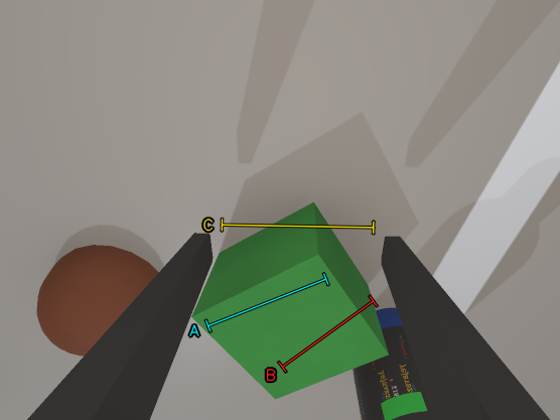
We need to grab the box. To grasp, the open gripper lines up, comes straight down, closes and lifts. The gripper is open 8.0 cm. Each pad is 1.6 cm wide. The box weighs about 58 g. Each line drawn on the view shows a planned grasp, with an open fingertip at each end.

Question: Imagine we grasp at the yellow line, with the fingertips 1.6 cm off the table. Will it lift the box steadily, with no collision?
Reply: No.
